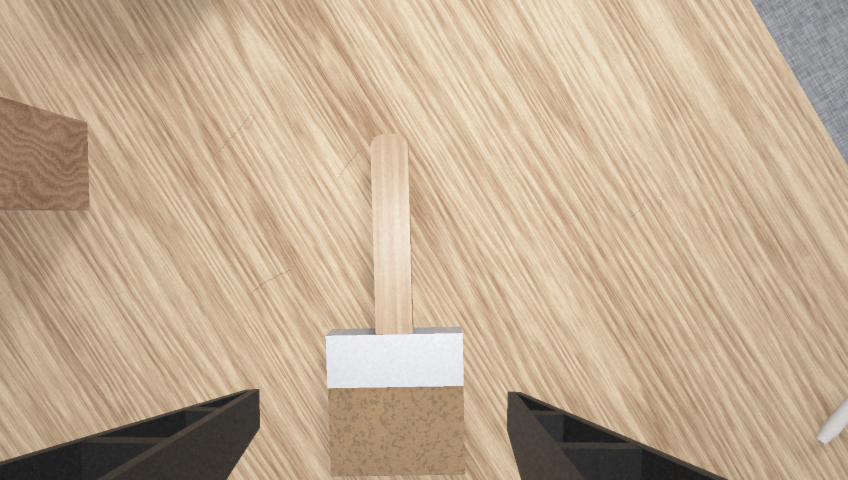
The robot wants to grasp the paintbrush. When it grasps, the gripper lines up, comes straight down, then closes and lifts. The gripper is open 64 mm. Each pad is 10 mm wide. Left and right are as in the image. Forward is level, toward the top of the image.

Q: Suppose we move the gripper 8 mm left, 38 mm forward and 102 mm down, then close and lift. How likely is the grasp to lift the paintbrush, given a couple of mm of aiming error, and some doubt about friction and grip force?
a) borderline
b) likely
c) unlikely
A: b

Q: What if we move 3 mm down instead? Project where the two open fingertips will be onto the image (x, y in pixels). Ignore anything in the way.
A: [263, 404] and [505, 406]

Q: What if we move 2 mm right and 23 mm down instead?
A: [297, 376] and [501, 378]

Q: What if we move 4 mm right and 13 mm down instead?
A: [292, 388] and [513, 390]
